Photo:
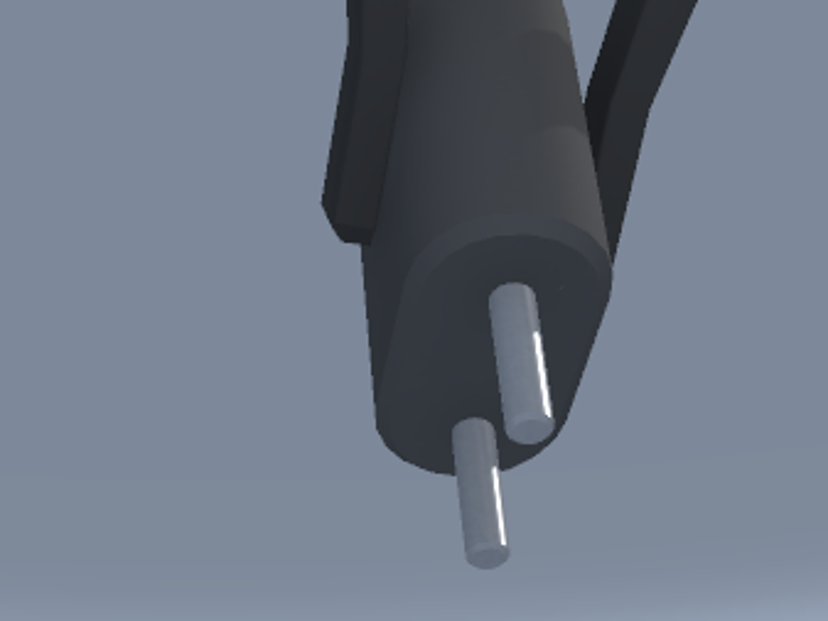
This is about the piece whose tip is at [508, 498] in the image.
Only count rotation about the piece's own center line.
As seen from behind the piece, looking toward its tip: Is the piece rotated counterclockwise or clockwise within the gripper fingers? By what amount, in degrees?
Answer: Clockwise, 6°
